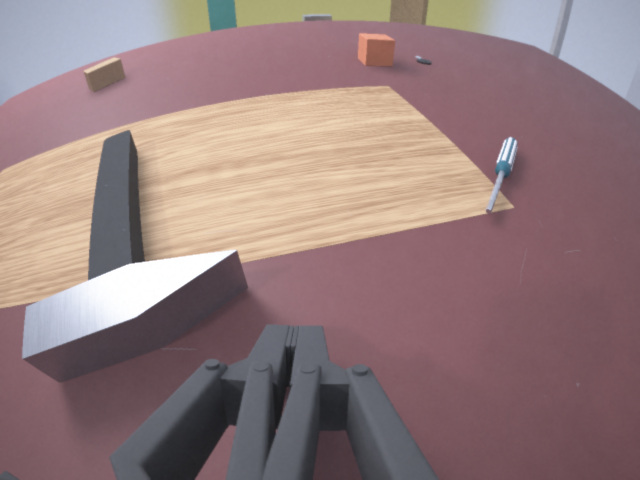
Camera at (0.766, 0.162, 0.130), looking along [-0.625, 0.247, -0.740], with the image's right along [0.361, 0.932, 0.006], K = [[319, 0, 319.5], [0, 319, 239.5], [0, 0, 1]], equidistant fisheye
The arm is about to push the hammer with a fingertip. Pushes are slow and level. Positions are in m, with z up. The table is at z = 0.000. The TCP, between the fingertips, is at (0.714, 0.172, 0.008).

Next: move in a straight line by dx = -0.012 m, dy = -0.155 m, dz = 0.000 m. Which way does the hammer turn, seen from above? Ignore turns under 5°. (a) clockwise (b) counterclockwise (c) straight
c

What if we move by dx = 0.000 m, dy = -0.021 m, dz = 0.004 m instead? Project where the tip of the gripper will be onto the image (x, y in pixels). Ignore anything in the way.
(244, 356)

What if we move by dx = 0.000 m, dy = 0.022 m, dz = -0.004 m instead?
(342, 333)
